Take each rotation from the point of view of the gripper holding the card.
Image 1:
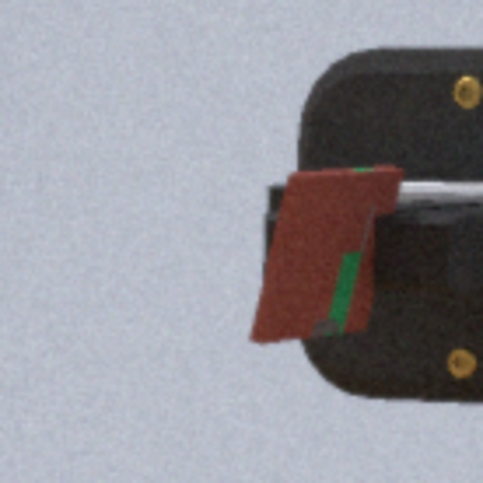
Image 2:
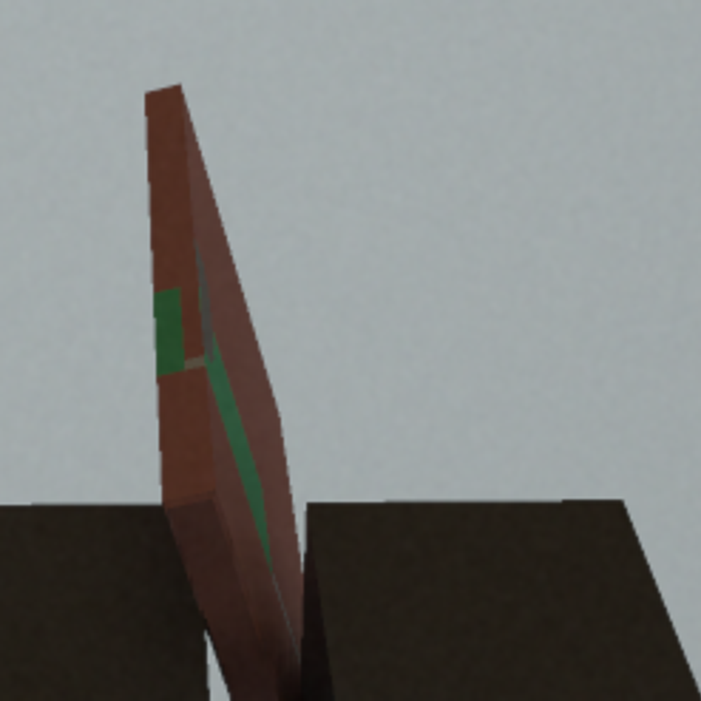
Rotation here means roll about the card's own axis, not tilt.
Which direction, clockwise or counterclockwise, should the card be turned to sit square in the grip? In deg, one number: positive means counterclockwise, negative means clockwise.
-14.4
